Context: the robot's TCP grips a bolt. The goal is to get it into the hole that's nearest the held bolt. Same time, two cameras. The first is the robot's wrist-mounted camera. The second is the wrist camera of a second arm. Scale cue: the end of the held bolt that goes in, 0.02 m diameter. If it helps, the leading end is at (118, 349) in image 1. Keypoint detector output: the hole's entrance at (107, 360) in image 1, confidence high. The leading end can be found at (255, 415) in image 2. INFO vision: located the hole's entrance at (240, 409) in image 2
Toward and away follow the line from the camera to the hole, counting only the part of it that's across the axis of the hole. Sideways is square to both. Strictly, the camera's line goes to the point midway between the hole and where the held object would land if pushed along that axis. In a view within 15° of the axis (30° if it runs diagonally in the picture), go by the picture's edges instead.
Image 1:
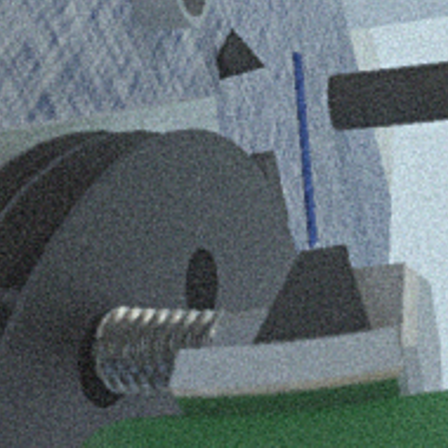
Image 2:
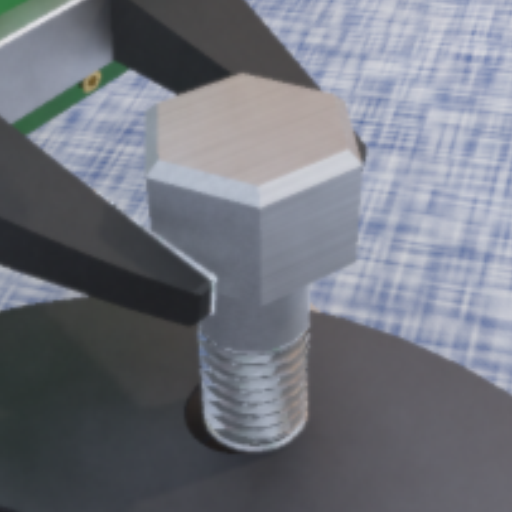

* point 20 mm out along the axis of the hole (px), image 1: (197, 373)
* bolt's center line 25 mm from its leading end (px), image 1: (229, 357)
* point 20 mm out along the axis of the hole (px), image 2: (232, 336)
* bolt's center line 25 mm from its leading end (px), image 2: (253, 316)
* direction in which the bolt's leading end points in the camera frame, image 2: [0.01, 0.73, 0.68]
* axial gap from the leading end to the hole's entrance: 0.7 mm
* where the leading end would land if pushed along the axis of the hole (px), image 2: (255, 417)
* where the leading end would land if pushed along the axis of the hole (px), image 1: (115, 349)
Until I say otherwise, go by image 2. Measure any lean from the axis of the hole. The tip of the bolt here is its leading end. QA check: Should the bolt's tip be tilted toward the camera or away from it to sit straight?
The tip should be tilted 3° away from the camera.
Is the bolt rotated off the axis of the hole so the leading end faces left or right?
left
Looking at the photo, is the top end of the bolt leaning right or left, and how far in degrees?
Right, 3°
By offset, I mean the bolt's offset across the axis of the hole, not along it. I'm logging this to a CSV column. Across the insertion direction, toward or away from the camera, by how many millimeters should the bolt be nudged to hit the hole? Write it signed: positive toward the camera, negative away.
-2.4
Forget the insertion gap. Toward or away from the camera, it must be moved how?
Away from the camera
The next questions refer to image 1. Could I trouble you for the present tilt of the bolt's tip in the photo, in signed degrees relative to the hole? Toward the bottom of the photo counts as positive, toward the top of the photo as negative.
+3°
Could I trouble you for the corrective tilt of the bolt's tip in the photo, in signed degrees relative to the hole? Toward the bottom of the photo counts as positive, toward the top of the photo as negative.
-3°
